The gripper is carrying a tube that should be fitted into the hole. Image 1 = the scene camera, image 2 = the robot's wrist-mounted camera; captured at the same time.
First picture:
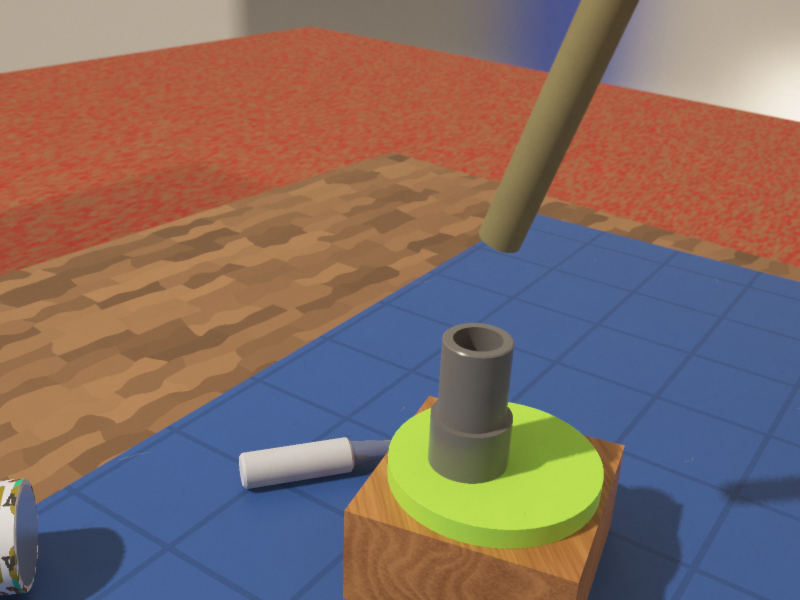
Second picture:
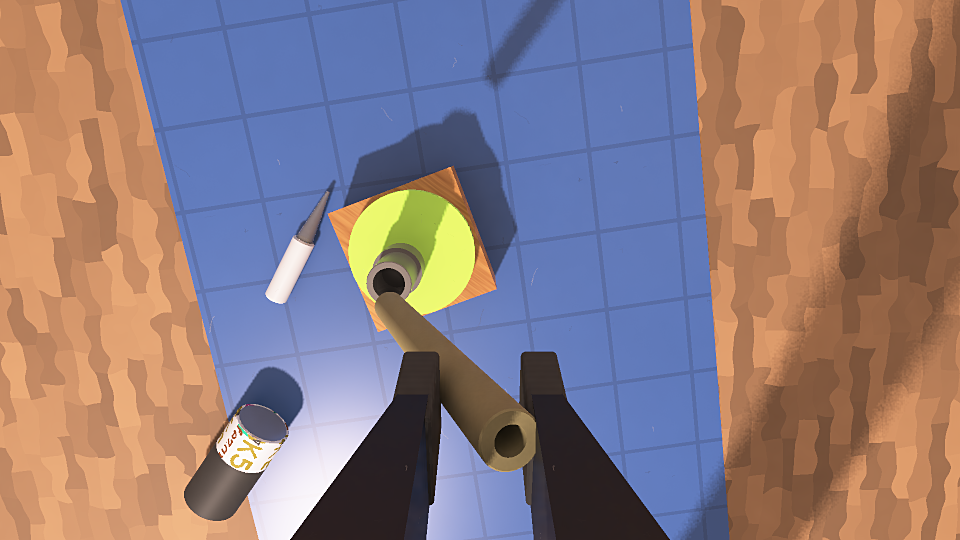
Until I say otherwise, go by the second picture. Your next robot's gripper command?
Swing the tube's rear end 18° to the left and 4° toward the bottom of the picture, pivoting on its tip. Move the tube 5 mm to the left and 2 mm toward the top of the picture. Then slide it straight in.
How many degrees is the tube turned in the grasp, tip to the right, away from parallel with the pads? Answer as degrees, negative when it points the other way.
-18
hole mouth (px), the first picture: [478, 339]
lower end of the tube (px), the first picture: [499, 239]
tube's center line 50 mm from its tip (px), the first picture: [580, 63]
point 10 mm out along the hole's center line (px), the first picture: [481, 307]
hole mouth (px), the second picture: [388, 283]
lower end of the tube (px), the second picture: [389, 306]
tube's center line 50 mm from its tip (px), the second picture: [416, 336]
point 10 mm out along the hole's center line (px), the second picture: [385, 289]
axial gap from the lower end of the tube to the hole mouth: 32 mm
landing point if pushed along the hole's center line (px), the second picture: [400, 287]
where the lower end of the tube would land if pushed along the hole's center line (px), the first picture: [489, 347]
